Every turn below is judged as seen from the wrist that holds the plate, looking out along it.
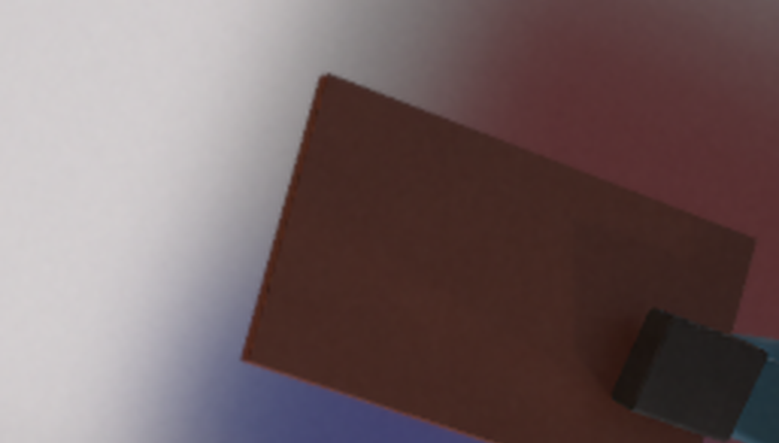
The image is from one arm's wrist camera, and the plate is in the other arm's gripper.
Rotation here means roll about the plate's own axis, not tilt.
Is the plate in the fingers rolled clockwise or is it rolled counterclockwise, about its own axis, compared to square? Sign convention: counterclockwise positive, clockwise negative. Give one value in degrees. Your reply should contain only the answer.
-17

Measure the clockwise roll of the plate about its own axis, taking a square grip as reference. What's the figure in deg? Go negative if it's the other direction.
17
